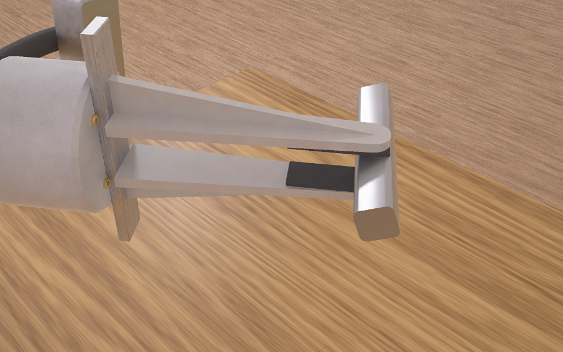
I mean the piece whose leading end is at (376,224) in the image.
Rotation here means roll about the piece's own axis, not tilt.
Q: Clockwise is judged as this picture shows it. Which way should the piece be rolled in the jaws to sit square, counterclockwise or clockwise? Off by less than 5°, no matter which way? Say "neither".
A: Clockwise

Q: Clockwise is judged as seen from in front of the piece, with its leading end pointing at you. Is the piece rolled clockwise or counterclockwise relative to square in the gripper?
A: Counterclockwise

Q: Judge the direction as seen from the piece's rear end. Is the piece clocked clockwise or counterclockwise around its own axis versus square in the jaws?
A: Clockwise

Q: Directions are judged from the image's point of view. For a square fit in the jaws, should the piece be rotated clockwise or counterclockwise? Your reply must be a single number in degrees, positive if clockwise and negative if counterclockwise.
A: 19.7

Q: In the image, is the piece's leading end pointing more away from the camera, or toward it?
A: Toward
